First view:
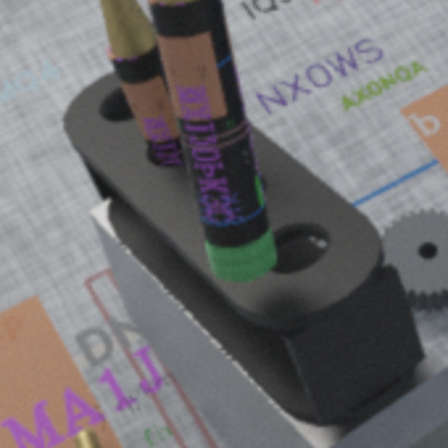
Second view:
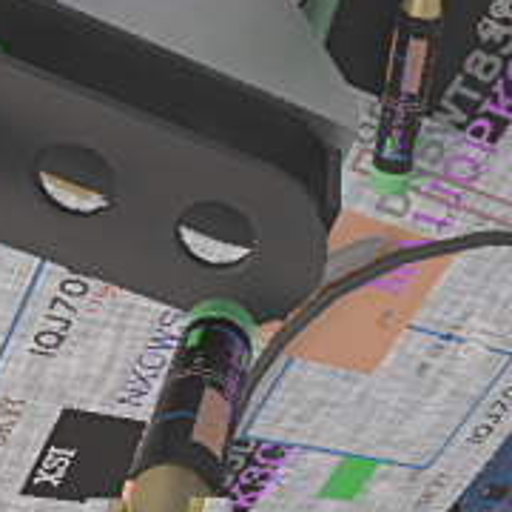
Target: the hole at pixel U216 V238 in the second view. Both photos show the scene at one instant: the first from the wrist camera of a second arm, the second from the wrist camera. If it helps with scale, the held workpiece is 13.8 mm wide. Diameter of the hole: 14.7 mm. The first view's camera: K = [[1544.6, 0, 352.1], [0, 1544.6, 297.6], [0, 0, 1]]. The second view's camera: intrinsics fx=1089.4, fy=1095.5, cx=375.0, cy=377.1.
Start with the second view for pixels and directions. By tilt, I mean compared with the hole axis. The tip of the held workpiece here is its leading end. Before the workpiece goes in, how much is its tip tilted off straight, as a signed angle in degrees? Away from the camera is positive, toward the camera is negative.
+11°
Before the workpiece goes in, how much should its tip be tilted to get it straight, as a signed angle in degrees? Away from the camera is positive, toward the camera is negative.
-11°
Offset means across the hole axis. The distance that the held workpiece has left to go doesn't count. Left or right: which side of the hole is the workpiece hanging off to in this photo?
right
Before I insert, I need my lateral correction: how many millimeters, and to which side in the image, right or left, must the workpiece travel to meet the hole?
4.1 mm, left
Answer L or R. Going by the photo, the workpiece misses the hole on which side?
R
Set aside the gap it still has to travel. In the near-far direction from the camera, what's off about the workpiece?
It's too far from the camera.
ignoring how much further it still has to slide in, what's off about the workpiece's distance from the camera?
it's too far
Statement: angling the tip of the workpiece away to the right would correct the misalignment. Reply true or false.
false
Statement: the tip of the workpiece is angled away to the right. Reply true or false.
true
